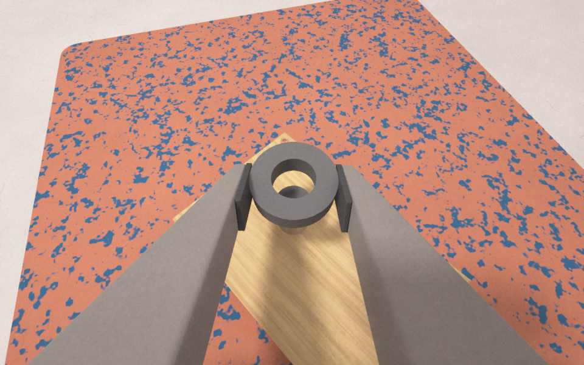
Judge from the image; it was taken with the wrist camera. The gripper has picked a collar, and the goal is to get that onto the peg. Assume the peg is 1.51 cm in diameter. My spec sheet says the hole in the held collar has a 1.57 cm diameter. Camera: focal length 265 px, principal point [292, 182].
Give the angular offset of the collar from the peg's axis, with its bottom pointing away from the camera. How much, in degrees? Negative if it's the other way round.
0

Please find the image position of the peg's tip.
[293, 201]

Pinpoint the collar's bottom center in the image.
[293, 188]

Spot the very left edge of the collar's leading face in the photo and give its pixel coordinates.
[252, 188]

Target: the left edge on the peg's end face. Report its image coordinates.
[275, 201]

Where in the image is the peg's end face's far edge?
[293, 185]

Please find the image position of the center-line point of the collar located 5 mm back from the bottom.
[293, 182]

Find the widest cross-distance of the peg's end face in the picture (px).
37

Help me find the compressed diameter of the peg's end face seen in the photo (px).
33

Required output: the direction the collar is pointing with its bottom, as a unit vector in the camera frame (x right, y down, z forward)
[0.00, 0.48, 0.88]

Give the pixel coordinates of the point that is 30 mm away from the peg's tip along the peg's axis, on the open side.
[294, 161]

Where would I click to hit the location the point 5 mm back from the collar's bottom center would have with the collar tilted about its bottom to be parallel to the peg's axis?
[293, 182]

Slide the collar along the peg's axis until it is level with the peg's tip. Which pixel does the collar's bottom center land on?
[293, 202]
